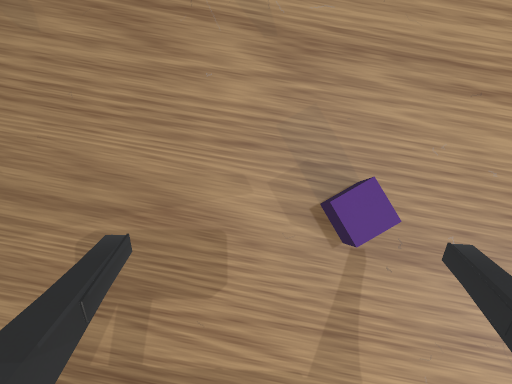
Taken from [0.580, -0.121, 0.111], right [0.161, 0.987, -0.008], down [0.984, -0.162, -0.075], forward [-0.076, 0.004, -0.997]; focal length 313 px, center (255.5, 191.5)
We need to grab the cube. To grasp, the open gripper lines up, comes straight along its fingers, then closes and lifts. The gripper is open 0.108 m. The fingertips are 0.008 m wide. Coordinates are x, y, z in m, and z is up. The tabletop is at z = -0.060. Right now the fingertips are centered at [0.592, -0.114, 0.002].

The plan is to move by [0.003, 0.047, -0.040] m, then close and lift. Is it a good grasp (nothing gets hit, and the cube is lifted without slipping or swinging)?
No
